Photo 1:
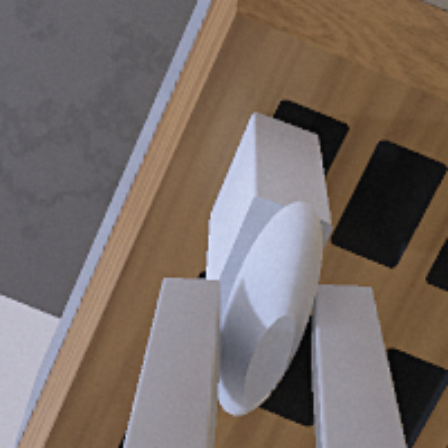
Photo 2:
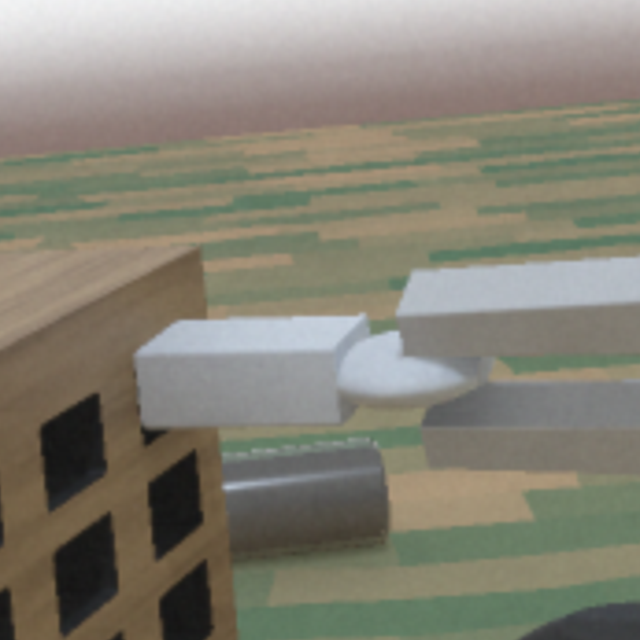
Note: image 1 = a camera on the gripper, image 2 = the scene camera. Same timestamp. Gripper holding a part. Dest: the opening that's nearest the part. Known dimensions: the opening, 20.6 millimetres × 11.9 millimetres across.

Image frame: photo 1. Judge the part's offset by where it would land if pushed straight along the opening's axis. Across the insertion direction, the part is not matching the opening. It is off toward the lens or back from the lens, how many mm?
Back from the lens, 1 mm.
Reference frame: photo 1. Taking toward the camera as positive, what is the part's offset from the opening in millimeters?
-1 mm
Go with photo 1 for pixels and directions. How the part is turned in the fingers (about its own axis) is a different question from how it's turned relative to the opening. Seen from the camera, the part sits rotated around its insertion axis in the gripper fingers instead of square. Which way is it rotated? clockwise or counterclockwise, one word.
clockwise
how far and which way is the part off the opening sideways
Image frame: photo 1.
4 mm left
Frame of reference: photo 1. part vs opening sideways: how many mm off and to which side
4 mm, left
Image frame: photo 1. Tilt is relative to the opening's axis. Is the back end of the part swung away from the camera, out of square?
No
